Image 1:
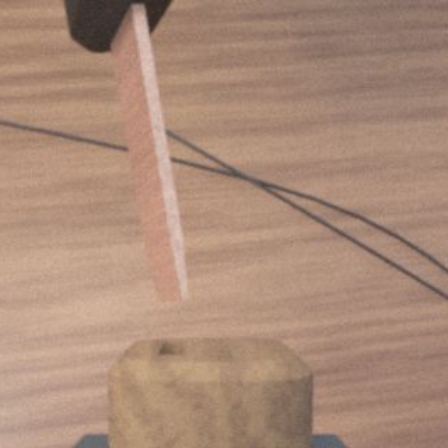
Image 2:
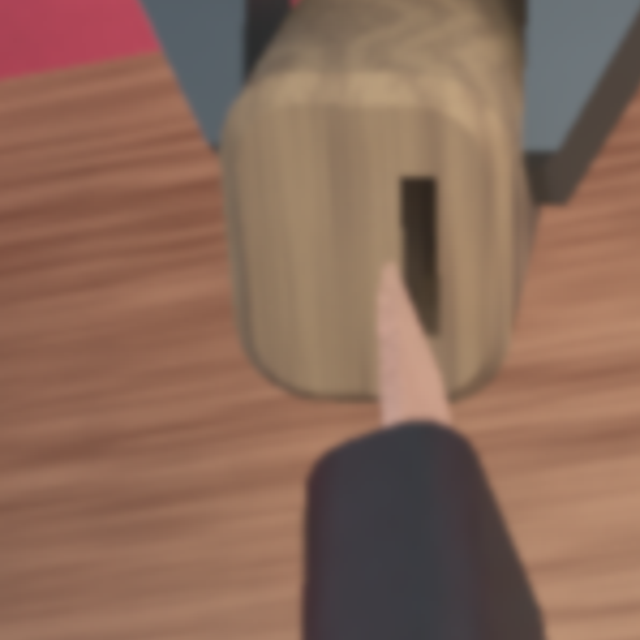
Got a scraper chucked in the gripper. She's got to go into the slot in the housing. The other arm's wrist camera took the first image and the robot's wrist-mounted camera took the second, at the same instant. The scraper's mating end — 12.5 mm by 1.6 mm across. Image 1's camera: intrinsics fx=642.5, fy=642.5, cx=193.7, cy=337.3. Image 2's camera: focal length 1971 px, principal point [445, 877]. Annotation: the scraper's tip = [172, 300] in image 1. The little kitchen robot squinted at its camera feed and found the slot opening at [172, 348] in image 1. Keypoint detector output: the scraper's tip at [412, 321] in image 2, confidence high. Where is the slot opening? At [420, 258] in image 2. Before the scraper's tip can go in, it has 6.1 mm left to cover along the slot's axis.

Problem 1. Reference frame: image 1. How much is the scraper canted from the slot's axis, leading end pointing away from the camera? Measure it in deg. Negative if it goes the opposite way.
-1
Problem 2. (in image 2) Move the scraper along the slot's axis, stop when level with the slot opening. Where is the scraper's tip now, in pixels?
[422, 292]
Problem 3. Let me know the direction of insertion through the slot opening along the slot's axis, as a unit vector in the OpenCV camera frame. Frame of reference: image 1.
[0.00, 0.99, 0.10]
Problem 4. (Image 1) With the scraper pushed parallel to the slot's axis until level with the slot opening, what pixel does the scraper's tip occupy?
[172, 345]
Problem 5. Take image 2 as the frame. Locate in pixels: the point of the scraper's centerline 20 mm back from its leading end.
[419, 435]
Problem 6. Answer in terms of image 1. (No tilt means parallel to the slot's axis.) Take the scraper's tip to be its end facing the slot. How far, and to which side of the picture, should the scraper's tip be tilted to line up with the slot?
9° to the left
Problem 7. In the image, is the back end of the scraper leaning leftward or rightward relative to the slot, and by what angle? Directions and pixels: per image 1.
Leftward, 9°
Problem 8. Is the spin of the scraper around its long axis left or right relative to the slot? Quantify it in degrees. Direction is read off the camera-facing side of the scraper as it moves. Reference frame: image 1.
19° right
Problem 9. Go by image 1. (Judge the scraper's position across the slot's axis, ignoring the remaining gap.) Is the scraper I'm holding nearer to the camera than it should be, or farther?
It's farther than it should be.
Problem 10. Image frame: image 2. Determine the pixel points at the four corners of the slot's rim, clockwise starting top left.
[398, 175], [436, 176], [440, 336], [404, 335]
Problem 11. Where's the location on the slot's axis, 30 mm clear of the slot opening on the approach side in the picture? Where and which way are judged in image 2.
[365, 418]
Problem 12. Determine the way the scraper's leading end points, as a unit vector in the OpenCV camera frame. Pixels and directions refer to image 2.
[-0.04, -0.65, 0.76]
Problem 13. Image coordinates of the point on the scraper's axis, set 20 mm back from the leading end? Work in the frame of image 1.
[147, 153]
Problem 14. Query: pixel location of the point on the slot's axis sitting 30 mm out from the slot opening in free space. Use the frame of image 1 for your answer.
[172, 115]
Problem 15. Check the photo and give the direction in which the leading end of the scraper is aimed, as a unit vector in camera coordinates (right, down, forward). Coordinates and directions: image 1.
[0.16, 0.98, 0.09]
